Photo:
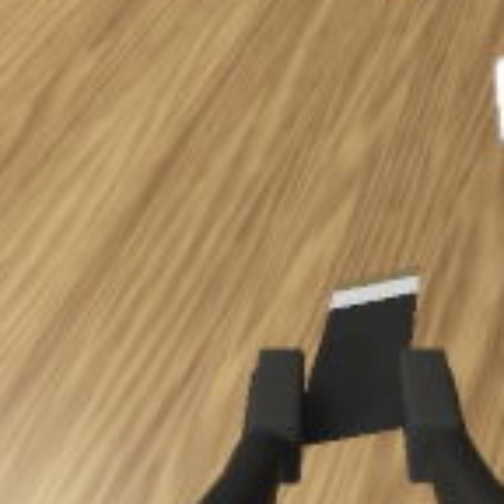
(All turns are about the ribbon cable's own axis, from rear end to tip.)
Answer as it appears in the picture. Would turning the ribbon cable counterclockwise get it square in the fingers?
no

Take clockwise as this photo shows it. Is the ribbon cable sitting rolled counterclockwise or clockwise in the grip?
counterclockwise
